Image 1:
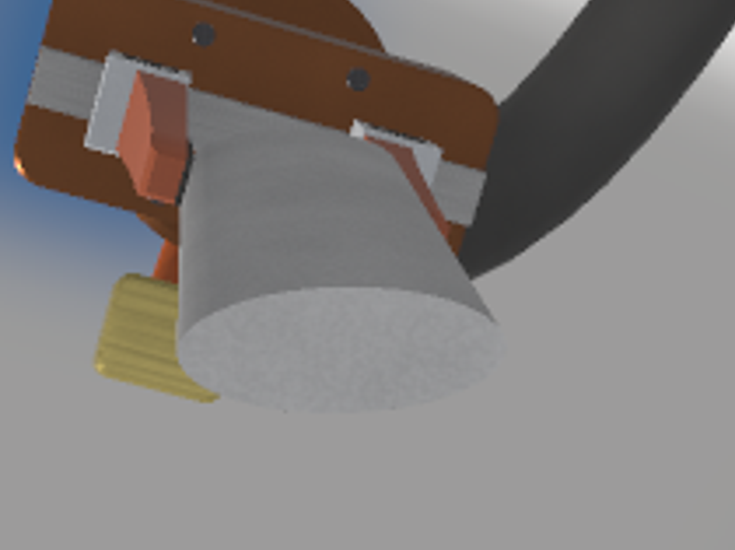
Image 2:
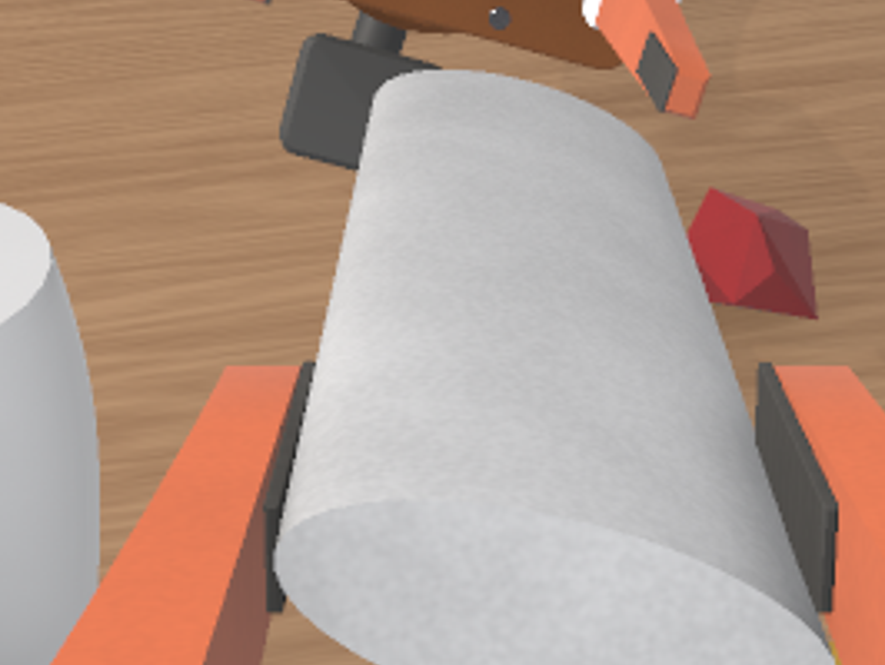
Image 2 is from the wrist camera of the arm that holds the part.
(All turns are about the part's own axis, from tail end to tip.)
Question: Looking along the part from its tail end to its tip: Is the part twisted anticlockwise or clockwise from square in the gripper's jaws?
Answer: Clockwise
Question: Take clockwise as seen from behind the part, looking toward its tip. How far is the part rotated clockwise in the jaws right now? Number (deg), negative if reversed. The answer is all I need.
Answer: 17
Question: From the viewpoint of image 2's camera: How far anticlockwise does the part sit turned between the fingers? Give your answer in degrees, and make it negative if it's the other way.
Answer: -17
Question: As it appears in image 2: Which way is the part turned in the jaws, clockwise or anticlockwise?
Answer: Clockwise
